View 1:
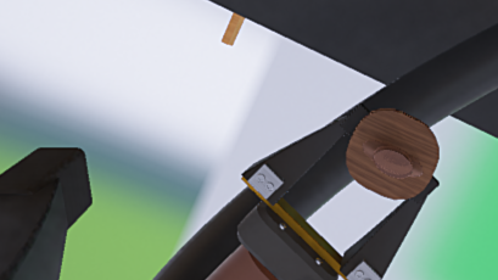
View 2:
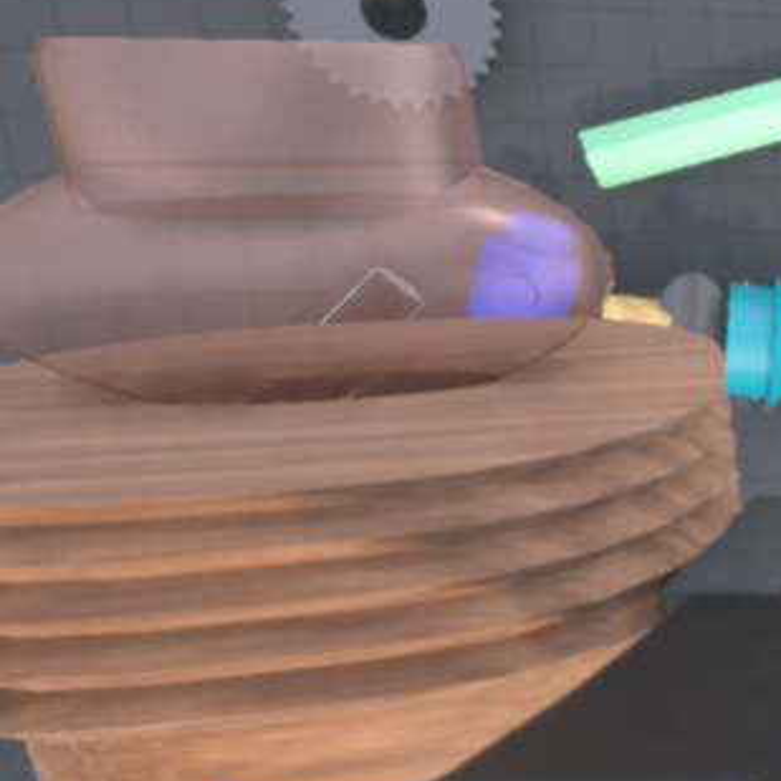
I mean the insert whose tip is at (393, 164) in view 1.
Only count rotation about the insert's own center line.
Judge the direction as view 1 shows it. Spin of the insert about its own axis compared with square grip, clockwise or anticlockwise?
Anticlockwise

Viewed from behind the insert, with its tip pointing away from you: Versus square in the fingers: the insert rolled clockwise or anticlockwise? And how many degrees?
Clockwise, 19.4 degrees

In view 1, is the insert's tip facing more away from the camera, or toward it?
Toward

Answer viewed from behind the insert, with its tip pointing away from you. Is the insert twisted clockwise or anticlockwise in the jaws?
Clockwise

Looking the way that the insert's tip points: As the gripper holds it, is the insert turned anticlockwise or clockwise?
Clockwise
